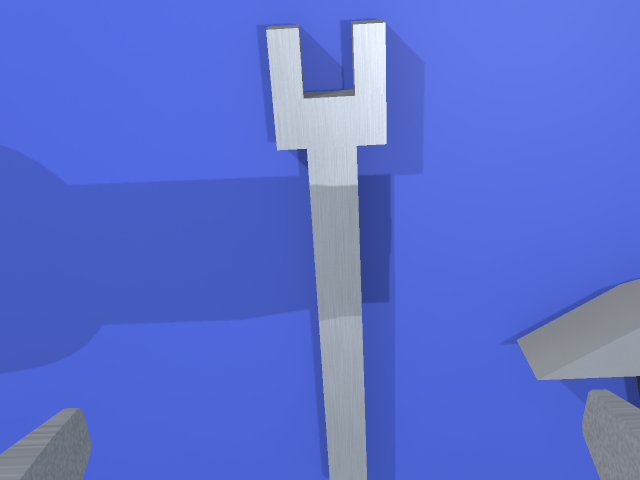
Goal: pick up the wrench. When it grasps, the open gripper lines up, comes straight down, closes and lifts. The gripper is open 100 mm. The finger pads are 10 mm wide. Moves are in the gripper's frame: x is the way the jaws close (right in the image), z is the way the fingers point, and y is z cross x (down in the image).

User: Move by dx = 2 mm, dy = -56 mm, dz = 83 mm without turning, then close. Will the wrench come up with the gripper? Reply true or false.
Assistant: true

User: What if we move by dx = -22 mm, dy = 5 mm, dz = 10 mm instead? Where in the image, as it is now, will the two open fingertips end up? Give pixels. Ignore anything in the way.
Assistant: (7, 411) and (460, 395)
